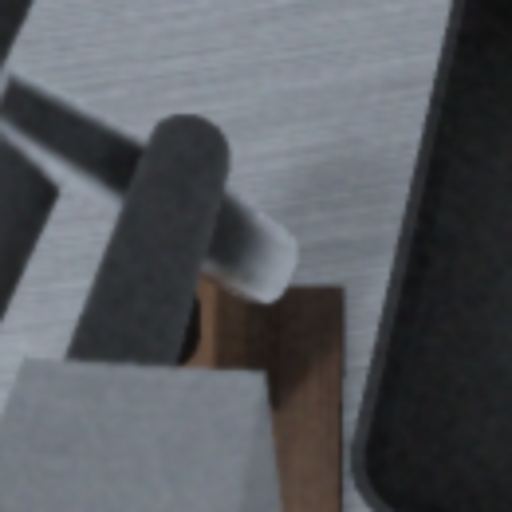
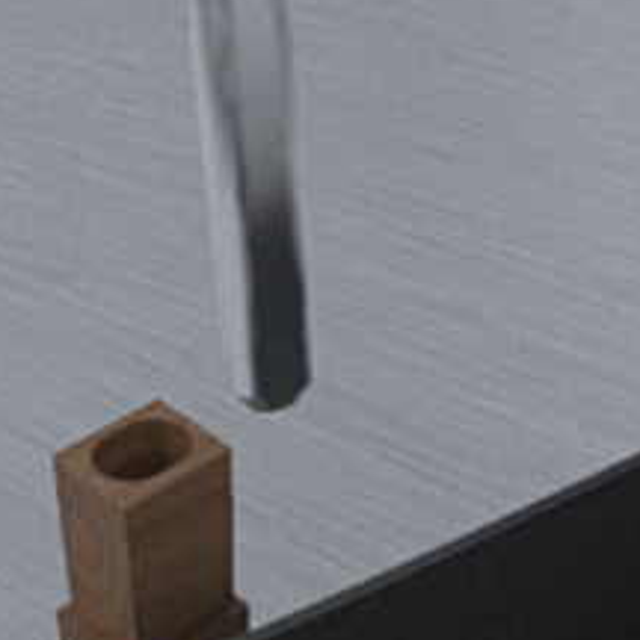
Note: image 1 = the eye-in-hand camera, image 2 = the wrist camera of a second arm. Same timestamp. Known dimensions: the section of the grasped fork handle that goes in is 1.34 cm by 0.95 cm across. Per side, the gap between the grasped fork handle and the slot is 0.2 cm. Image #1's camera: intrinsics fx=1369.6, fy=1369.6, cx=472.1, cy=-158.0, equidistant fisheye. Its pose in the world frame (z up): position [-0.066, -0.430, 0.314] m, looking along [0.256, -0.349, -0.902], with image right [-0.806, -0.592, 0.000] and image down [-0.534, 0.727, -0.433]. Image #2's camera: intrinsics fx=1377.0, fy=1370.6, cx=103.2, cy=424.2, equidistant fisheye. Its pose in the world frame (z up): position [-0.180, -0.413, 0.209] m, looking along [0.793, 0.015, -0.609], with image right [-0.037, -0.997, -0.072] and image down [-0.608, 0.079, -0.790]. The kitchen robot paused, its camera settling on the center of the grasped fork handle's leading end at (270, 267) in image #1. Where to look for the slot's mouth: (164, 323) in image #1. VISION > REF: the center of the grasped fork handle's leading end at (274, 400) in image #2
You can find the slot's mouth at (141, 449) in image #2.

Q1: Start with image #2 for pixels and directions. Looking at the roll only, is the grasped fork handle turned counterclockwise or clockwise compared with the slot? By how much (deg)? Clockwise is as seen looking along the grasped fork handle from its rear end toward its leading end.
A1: Clockwise, 21°
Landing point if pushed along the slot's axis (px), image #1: (284, 280)
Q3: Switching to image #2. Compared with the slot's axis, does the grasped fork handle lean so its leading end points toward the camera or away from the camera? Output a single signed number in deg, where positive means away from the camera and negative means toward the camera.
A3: -4
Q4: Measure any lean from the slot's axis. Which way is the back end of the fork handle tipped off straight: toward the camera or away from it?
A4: The back end is tipped away from the camera.
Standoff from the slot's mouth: 16.9 mm
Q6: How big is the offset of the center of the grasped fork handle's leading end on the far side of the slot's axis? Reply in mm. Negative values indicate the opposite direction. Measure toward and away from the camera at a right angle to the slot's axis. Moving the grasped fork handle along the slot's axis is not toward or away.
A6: -10.6
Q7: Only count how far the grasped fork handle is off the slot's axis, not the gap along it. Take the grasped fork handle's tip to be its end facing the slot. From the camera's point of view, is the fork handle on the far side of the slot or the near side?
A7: The near side
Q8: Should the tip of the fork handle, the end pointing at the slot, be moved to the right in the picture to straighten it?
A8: No
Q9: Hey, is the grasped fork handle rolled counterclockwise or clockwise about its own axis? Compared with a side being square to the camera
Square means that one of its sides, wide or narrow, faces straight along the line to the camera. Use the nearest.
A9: Counterclockwise
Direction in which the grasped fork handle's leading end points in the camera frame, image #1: [0.10, 0.43, 0.90]
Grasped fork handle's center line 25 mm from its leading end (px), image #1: (230, 243)
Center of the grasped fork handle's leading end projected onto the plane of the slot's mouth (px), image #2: (273, 488)
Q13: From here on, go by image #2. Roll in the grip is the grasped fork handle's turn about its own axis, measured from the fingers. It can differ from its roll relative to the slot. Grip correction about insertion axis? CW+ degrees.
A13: -21°
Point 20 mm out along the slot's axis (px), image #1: (137, 310)
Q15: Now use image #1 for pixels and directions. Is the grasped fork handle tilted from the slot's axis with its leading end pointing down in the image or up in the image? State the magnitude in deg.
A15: 0°
